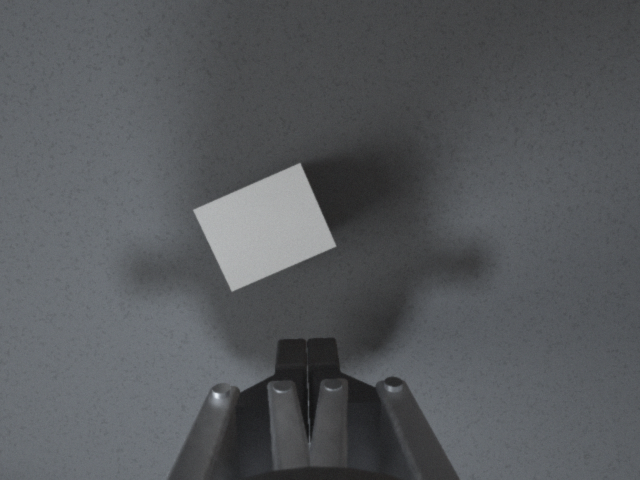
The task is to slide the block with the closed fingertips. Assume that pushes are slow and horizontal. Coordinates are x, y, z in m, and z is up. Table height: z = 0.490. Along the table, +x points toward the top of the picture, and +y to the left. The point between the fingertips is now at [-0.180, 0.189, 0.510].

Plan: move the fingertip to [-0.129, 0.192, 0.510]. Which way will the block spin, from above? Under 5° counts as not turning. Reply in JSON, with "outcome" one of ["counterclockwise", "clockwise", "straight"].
{"outcome": "counterclockwise"}

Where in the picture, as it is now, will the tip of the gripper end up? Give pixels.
[299, 211]

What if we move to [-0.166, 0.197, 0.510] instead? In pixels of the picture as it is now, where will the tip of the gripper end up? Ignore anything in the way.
[283, 333]
